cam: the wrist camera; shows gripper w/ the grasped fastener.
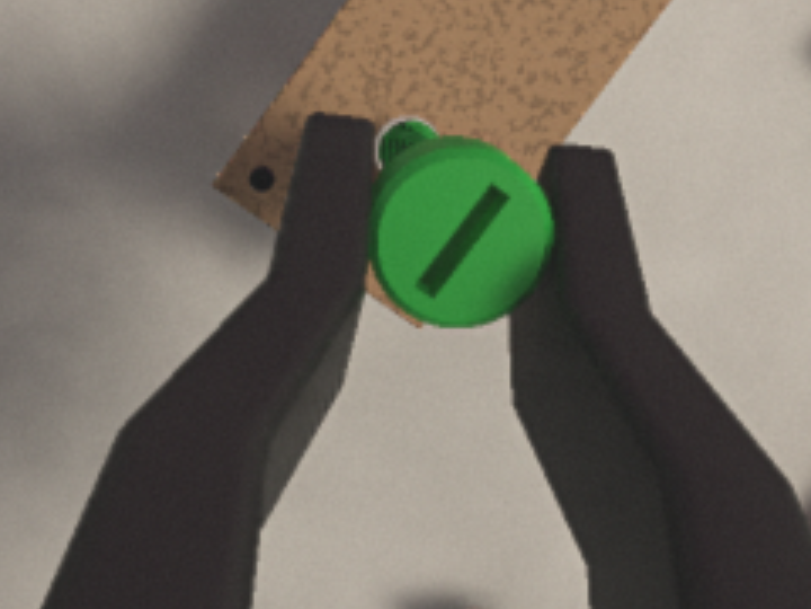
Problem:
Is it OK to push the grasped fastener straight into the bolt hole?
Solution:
Yes. It's lined up and straight, so push it straight in.

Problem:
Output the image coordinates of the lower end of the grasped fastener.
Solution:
(410, 151)

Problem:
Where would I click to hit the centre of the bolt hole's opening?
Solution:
(408, 149)

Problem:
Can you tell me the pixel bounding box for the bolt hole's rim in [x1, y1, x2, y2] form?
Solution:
[374, 116, 441, 183]

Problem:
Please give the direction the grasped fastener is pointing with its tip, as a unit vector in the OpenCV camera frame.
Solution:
[-0.11, -0.18, 0.98]

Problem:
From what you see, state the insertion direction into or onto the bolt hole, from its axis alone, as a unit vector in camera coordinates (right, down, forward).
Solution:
[-0.11, -0.19, 0.98]

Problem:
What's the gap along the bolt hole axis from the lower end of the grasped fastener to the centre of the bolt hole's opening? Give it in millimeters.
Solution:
Can't tell exactly when looking along the axis: probably 0 to 17 mm. A side view would help.

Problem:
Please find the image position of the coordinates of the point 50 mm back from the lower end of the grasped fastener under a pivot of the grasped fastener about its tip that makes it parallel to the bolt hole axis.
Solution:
(451, 228)

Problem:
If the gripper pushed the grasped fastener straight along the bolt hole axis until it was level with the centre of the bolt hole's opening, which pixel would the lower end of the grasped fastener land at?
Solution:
(409, 150)
